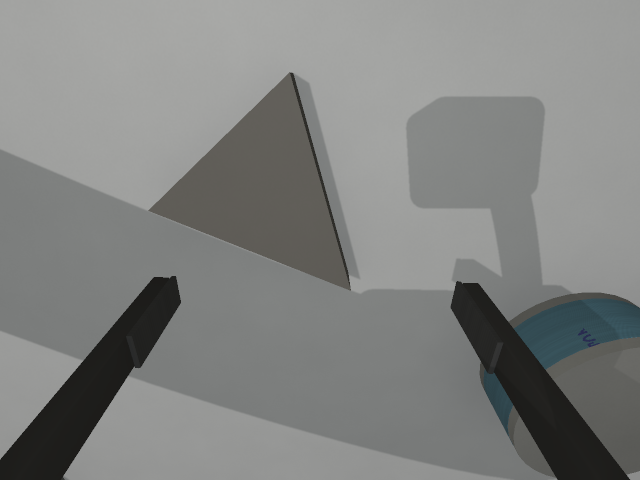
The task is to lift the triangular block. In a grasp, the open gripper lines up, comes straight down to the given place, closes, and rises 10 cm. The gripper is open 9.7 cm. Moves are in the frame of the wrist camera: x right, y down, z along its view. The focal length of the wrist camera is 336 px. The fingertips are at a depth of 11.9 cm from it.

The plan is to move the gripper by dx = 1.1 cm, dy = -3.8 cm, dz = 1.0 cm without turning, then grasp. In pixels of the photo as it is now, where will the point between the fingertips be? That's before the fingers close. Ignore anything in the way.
(345, 188)

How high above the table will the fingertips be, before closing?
0.6 cm

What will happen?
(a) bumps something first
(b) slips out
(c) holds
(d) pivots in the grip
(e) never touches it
a
